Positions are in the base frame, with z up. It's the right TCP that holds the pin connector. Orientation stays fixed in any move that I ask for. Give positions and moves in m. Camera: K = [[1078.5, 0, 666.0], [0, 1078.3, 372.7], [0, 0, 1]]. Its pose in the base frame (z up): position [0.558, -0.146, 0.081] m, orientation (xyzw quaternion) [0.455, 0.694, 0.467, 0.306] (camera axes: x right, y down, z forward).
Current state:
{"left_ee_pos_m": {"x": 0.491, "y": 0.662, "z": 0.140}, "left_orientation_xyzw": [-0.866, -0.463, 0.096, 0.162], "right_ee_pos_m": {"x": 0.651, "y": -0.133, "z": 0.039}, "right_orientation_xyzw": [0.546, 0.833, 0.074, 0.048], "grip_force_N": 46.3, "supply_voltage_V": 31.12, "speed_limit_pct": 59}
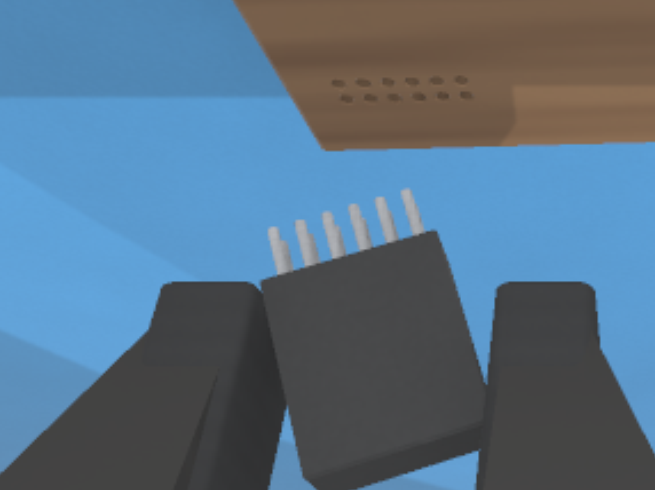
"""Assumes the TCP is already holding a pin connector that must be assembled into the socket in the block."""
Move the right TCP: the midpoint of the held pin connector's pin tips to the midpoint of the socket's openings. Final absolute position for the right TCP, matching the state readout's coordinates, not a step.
{"x": 0.653, "y": -0.129, "z": 0.022}
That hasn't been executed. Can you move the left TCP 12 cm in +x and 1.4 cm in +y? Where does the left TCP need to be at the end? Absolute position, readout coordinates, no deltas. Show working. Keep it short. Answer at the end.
Now at {"x": 0.491, "y": 0.662, "z": 0.140}
Move by {"x": 0.120, "y": 0.014, "z": 0.000}
x: 0.491 + 0.120 = 0.611
y: 0.662 + 0.014 = 0.676
z: 0.140 + 0.000 = 0.140
Answer: {"x": 0.611, "y": 0.676, "z": 0.140}
